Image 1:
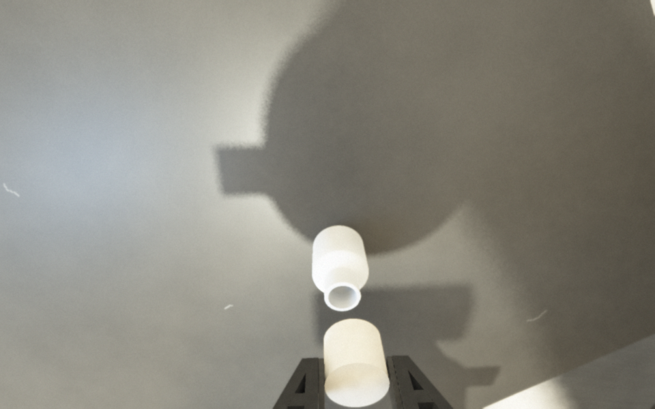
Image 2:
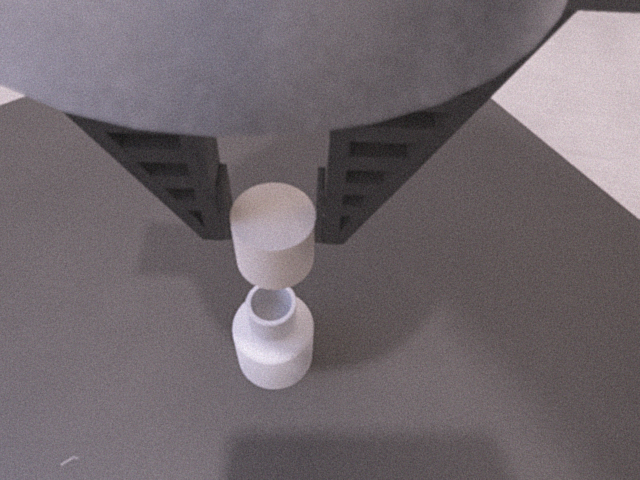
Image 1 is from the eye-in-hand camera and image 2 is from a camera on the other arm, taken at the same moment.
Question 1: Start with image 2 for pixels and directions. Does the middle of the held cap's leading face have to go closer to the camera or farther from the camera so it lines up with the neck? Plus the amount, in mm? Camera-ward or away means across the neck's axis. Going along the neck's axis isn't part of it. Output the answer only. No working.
Closer, 0.6 mm

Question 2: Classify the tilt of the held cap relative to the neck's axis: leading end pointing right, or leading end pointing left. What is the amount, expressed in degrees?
0°

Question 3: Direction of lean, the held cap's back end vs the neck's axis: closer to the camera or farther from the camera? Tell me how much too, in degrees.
0°

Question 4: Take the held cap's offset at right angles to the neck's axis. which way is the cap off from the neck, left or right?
right
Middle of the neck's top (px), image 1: (342, 297)
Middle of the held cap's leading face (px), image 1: (352, 339)
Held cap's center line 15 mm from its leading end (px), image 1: (356, 380)
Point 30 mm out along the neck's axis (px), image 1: (348, 362)
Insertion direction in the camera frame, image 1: [-0.02, -0.43, 0.90]
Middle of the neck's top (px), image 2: (271, 302)
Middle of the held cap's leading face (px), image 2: (275, 257)
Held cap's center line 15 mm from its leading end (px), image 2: (273, 220)
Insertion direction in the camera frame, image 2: [-0.03, 0.57, 0.82]
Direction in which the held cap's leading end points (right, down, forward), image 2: [-0.03, 0.57, 0.82]
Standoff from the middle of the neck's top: 21.9 mm
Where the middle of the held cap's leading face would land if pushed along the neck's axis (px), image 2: (278, 299)
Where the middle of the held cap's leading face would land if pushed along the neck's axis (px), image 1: (347, 295)
